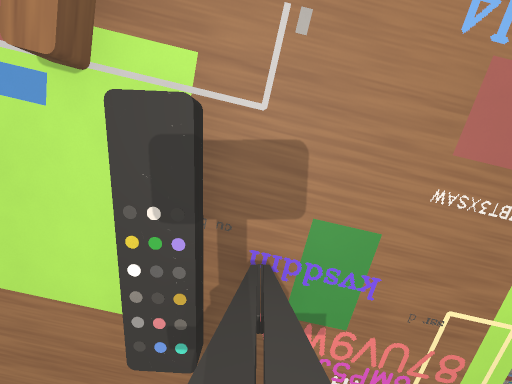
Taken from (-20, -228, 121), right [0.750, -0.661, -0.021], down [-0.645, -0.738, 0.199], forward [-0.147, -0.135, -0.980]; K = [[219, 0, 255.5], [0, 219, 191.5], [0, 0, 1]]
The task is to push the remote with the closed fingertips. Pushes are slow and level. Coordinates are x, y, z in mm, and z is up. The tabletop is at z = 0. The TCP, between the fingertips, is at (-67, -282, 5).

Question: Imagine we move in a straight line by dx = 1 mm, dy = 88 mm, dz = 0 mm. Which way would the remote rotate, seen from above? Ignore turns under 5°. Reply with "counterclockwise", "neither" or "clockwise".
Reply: counterclockwise
